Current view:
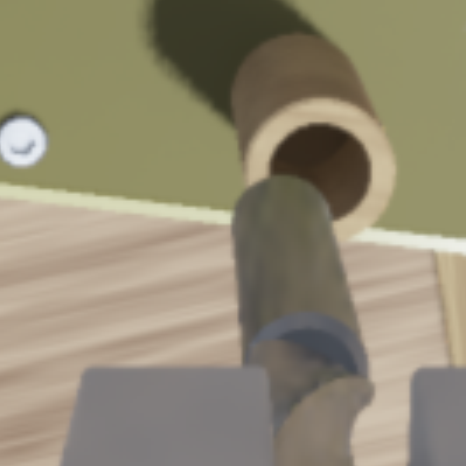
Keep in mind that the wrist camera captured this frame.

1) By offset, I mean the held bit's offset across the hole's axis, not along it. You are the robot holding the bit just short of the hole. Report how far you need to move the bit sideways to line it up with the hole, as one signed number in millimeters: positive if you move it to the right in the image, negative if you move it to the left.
+5.2 mm
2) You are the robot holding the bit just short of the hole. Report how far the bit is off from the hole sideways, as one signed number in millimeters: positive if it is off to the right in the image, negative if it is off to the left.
-5.2 mm
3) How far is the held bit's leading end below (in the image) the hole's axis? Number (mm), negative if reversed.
-2.6
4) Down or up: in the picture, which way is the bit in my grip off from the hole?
up
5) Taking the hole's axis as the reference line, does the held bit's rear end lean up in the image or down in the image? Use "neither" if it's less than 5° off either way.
neither
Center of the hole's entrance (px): (319, 173)
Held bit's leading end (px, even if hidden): (280, 221)
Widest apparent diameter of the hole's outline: 105 px
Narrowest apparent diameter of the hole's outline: 101 px
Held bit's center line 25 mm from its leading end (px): (296, 312)
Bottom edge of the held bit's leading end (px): (280, 259)
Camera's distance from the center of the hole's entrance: 20.0 cm
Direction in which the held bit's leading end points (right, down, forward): [0.00, -0.18, 0.98]
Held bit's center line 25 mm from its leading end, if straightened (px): (301, 318)
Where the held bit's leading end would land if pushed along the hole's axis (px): (265, 146)
